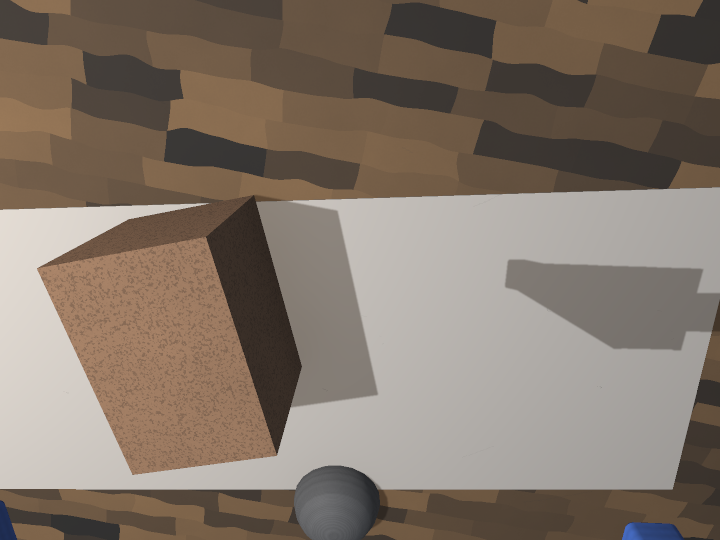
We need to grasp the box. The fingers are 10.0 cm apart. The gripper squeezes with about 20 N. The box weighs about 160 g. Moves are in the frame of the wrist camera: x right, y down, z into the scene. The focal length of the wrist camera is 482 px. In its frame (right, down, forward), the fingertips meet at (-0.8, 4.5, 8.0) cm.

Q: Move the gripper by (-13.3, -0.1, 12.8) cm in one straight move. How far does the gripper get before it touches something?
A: All the way
